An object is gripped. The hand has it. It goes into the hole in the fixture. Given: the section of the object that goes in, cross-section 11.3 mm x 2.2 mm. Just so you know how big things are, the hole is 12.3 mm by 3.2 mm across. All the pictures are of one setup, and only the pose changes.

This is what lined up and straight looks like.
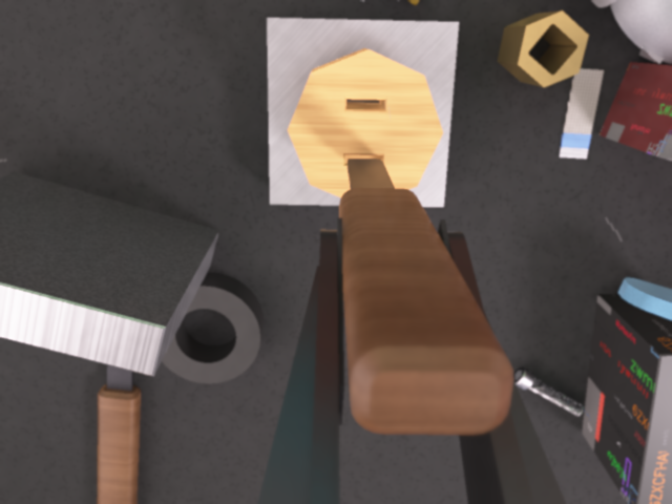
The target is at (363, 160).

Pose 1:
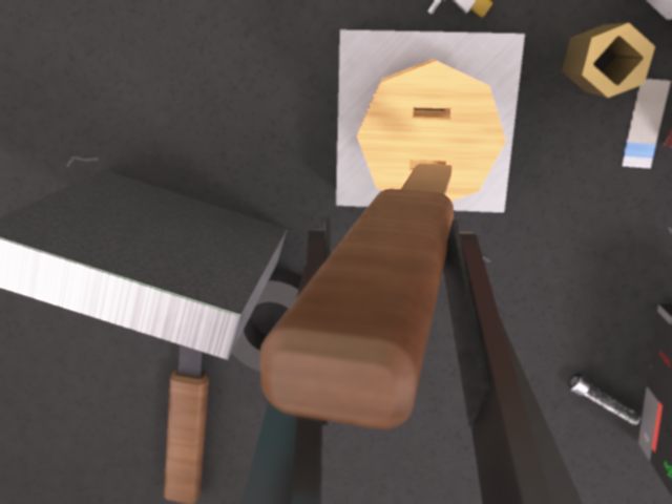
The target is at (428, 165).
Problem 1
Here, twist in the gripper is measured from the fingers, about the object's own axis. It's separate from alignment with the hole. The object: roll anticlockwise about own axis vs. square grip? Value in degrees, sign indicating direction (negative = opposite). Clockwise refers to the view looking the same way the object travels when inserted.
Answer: 0

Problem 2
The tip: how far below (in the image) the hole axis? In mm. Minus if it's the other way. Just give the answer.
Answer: -2.3

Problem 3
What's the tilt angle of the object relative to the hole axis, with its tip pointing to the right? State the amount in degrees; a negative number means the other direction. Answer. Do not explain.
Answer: 9

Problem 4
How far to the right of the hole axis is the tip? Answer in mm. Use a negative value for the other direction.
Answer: 1.5

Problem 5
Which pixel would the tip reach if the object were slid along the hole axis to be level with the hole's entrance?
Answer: (433, 158)

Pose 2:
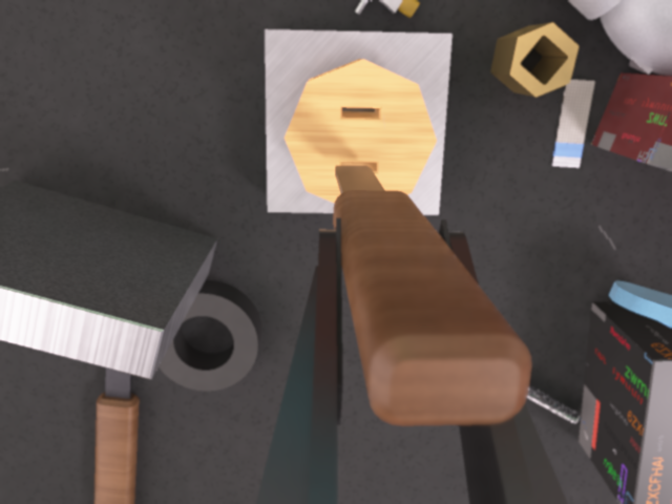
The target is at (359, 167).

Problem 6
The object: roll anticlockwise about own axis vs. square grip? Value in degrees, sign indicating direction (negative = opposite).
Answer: 0

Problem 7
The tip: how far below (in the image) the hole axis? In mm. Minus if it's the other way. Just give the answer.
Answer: -0.7

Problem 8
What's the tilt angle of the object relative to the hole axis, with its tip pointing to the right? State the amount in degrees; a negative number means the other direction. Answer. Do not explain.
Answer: -3

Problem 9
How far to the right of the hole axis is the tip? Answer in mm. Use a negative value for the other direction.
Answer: -2.9

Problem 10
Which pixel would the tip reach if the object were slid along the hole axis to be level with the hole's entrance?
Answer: (350, 165)

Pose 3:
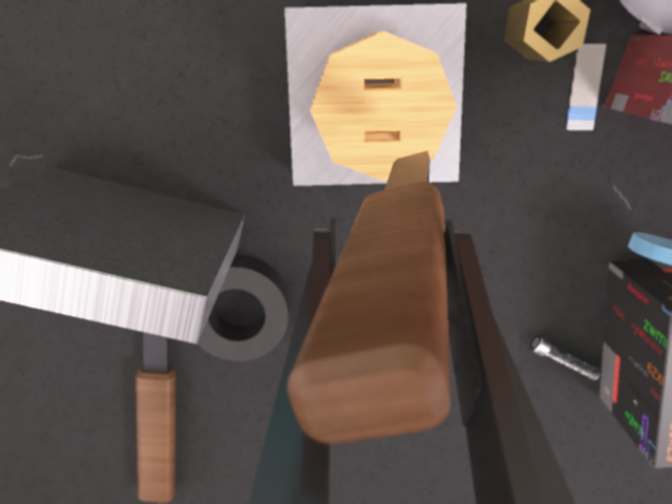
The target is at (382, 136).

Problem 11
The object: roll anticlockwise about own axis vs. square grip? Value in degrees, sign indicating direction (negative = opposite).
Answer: 18

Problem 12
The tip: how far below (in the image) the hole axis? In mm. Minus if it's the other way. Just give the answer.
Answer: 3.8

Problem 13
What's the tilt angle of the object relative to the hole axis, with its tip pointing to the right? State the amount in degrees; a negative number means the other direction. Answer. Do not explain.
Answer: 10

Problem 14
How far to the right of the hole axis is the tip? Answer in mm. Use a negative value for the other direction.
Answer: 8.4

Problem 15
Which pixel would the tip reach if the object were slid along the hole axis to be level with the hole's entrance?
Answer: (406, 146)

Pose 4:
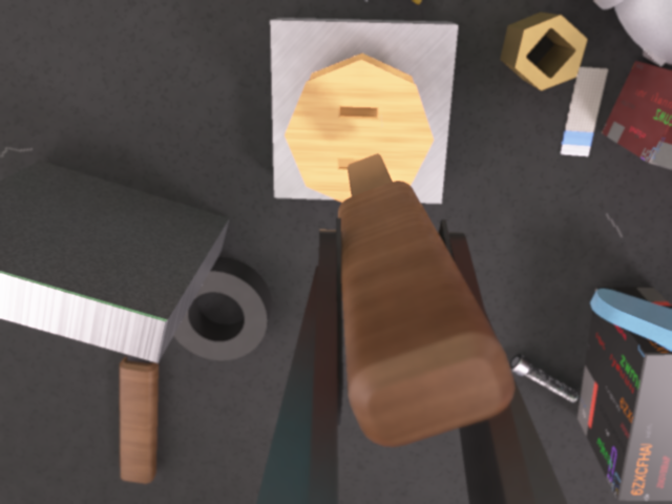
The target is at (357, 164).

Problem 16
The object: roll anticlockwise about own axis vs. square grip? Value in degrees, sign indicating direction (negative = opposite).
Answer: 22

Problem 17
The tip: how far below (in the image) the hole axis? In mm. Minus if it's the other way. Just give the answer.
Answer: -3.8

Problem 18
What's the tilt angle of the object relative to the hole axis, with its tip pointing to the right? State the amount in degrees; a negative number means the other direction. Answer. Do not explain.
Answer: -4

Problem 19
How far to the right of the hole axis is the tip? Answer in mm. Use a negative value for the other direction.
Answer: 2.3

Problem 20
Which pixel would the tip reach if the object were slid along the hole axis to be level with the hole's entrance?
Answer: (364, 153)

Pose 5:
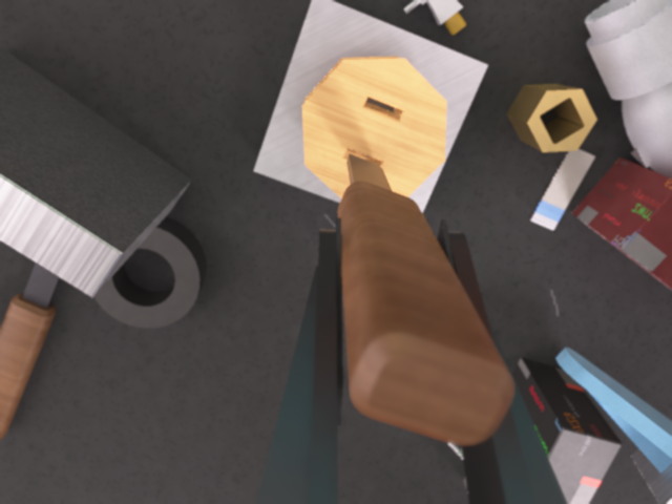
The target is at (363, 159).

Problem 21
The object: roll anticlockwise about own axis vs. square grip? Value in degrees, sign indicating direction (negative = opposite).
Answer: -20

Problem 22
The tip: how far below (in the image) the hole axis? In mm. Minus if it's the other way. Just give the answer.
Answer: -0.2

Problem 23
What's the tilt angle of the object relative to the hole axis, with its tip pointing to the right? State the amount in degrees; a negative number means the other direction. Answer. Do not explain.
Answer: 0

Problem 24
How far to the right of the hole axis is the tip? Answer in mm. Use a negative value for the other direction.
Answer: -0.2

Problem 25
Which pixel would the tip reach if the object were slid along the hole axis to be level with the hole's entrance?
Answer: (362, 159)

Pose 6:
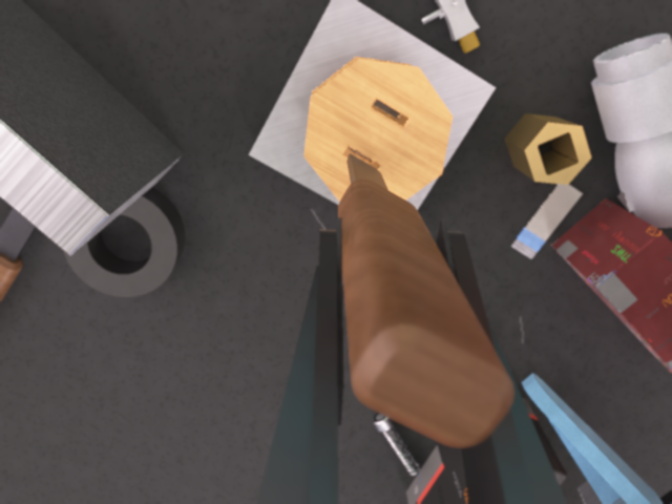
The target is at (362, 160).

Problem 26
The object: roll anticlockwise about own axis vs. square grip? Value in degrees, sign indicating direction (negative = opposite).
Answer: -29

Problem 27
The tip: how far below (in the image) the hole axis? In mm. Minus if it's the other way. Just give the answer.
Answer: 0.1

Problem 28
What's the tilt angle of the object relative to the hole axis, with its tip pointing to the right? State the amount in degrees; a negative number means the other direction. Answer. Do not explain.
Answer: 0

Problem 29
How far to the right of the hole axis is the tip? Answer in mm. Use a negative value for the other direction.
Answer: -0.2

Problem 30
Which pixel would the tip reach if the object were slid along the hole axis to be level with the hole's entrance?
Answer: (361, 160)

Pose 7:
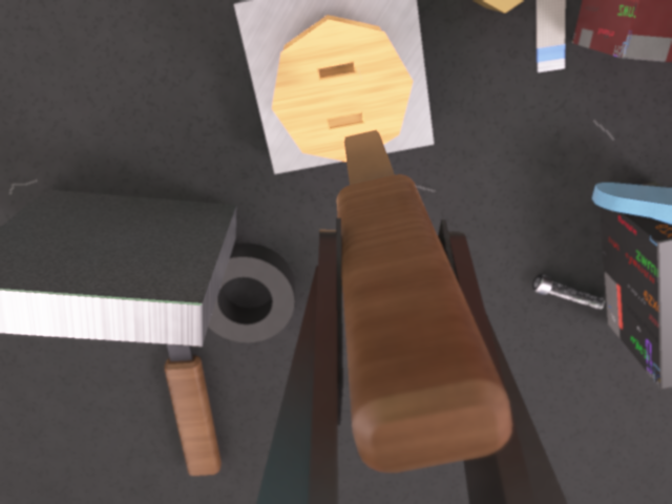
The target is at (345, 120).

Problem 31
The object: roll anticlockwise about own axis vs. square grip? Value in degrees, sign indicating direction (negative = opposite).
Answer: 14

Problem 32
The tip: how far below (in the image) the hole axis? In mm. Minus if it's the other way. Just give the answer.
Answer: -0.8

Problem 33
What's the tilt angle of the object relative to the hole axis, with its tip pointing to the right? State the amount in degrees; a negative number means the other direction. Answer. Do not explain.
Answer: 0

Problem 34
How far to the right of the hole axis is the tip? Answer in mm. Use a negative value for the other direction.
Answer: 4.0

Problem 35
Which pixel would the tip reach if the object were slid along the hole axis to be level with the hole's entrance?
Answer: (357, 118)
